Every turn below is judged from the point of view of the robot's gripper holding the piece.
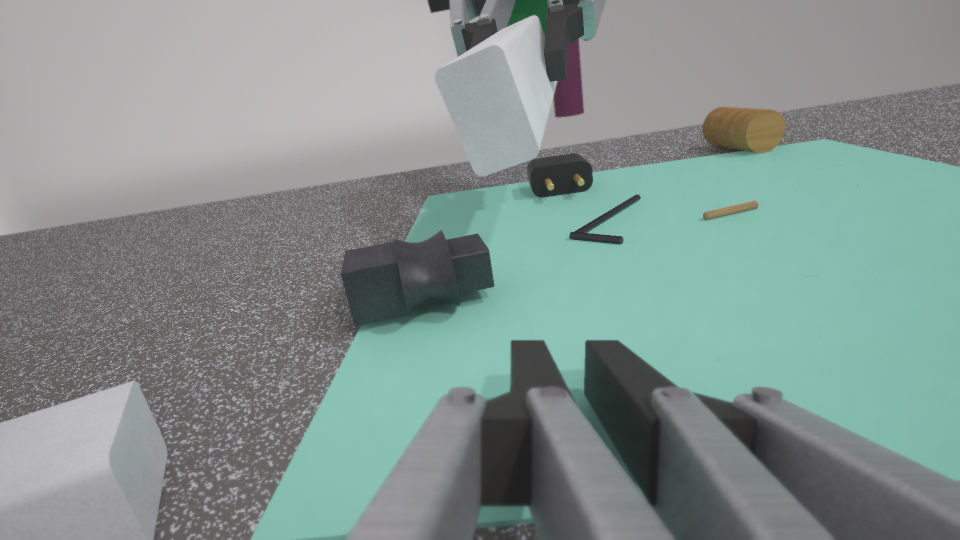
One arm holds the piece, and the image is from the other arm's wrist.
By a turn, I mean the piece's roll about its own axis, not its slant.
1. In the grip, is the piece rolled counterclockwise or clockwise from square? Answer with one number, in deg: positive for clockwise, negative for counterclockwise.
13
